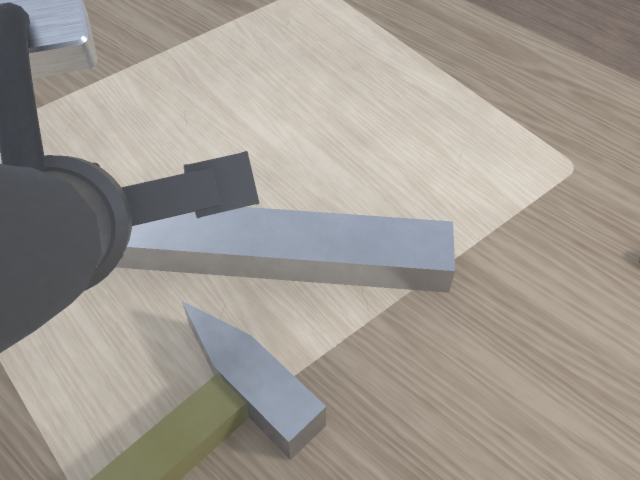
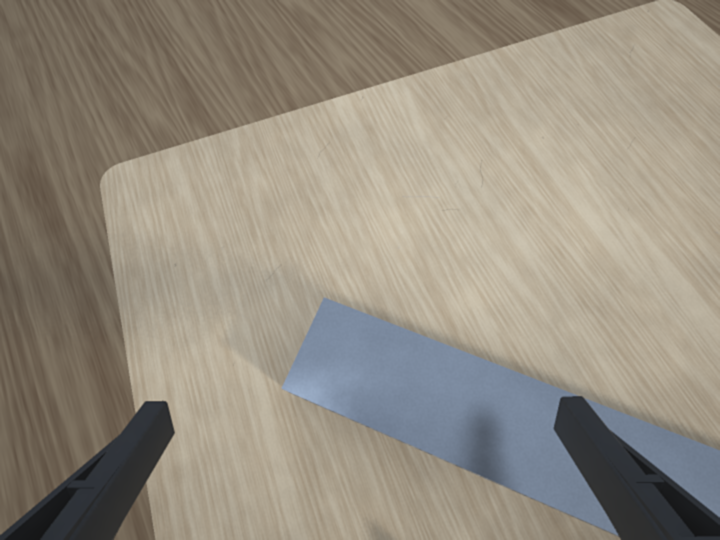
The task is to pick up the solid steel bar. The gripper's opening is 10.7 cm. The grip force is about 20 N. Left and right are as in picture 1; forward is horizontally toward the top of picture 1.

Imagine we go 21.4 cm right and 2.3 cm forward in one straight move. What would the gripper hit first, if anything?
Nothing
